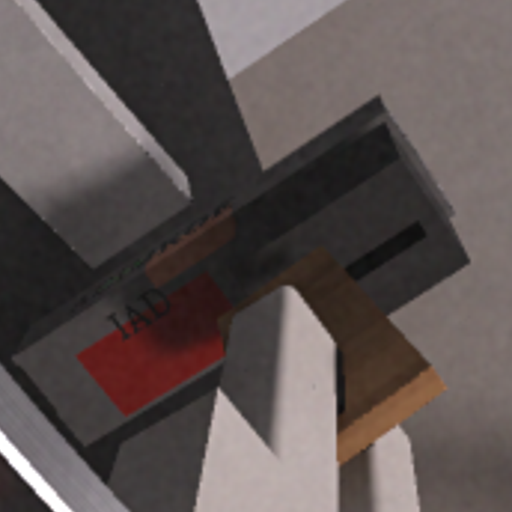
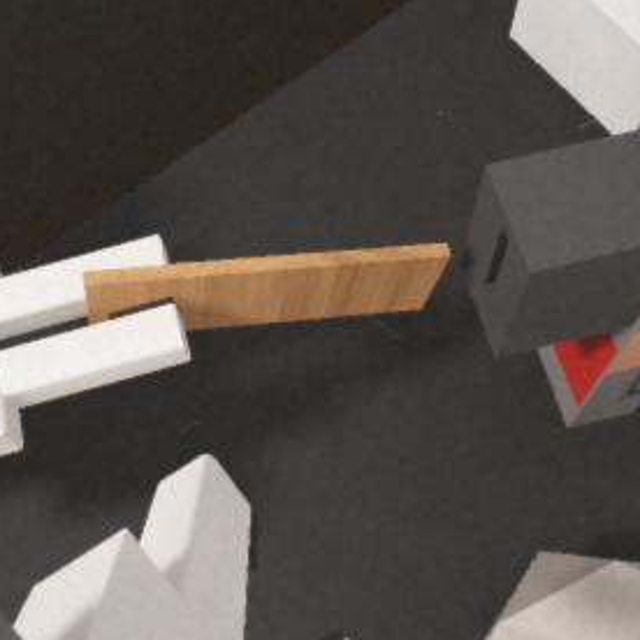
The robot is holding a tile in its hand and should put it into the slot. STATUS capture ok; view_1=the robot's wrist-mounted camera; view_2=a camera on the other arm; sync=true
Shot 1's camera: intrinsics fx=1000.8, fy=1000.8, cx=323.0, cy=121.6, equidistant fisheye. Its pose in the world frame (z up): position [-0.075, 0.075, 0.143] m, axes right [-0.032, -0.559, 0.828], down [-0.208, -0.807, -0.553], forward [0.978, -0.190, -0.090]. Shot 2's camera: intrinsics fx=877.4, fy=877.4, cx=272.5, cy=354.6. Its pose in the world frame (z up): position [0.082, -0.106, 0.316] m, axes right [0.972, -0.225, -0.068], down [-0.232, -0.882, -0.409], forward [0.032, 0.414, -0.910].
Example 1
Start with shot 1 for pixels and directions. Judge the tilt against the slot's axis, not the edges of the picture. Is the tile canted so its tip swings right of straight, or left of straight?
Left
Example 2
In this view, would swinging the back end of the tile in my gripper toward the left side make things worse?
No
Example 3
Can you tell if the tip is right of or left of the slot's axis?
Left
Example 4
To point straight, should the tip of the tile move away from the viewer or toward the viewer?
toward
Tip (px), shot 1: [274, 289]
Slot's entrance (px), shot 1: [370, 261]
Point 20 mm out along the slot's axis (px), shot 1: [377, 292]
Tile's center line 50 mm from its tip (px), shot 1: [303, 347]
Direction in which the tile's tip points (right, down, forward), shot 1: [-0.15, -0.05, 0.99]
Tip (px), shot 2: [434, 277]
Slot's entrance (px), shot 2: [495, 264]
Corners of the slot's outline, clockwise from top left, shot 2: [502, 226], [508, 241], [489, 299], [484, 284]
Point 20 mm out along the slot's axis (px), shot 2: [421, 282]
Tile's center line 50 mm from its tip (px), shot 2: [263, 291]
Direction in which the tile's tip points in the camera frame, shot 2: [0.98, -0.10, 0.18]
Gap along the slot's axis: 11.2 mm
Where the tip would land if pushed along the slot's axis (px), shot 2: [471, 268]
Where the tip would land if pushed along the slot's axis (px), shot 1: [275, 272]
